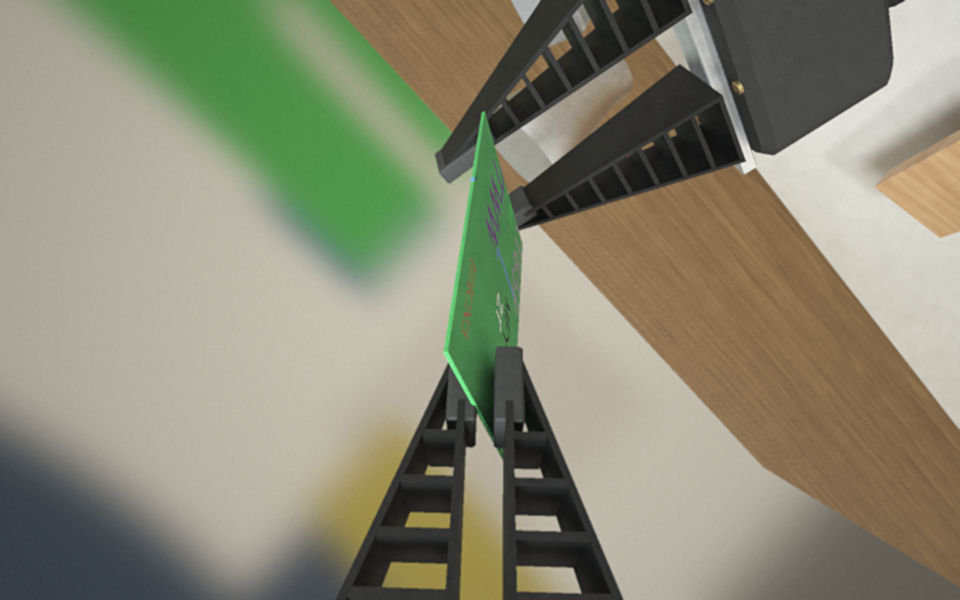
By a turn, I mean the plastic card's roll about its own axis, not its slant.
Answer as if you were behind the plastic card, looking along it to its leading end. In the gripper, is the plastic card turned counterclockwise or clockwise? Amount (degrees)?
Counterclockwise, 15.6 degrees
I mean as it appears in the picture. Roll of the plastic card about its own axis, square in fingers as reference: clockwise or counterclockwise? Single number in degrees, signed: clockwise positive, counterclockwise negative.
-15.6
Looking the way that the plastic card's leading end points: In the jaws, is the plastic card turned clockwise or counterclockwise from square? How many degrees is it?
Counterclockwise, 15.6 degrees
